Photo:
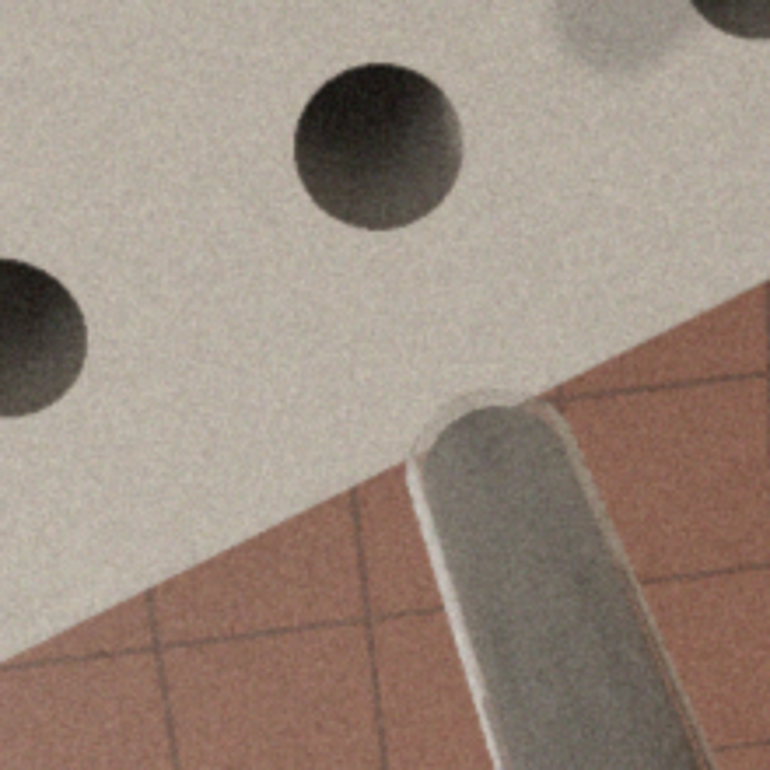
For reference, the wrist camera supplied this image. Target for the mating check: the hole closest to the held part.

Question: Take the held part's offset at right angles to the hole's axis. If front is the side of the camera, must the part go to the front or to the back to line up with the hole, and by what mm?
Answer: To the front, 7.7 mm.
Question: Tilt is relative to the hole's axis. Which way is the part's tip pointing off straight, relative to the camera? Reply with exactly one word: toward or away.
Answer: toward
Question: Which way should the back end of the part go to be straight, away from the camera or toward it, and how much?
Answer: Toward the camera, 5.5 degrees.
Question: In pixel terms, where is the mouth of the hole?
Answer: [379, 148]
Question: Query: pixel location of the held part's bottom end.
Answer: [490, 458]
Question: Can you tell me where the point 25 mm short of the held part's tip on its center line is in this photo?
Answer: [590, 727]
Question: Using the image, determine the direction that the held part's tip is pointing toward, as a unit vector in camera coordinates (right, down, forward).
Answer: [-0.21, -0.55, 0.81]
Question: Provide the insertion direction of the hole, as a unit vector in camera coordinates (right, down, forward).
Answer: [-0.18, -0.47, 0.86]
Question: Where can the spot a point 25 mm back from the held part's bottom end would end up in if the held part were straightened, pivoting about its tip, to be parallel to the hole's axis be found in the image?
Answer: [573, 684]
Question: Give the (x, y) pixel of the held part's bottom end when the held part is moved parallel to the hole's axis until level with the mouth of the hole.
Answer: [417, 261]
